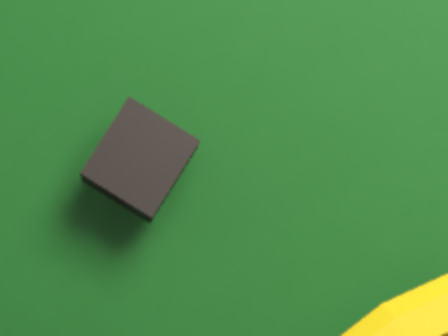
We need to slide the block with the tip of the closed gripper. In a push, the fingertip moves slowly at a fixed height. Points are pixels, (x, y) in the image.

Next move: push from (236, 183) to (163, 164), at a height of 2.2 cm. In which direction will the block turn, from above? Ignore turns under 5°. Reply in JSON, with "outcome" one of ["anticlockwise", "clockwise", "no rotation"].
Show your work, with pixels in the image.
In the image, it goes mostly left.
The center of mass is at (139, 160).
The push's line passes through the center of mass.
Pushing left, through the center of mass, slides it with almost no turn.
Answer: {"outcome": "no rotation"}
